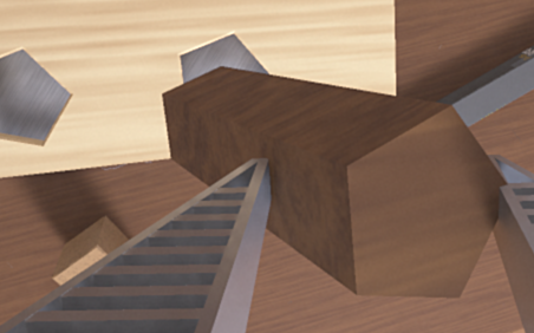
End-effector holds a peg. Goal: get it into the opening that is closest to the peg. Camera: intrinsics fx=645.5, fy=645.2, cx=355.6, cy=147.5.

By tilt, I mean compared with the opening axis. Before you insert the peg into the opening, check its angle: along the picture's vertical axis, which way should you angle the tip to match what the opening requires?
Up
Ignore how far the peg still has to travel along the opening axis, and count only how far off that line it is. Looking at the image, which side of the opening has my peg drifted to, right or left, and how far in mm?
Left, 8.3 mm
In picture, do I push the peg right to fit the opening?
Yes
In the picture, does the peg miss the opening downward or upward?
It misses upward in the picture.
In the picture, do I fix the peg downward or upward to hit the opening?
Fix it downward in the picture.
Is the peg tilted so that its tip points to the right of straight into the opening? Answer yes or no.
no
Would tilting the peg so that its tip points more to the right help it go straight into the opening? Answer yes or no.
yes
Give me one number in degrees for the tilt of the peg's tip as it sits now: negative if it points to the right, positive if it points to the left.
+15°
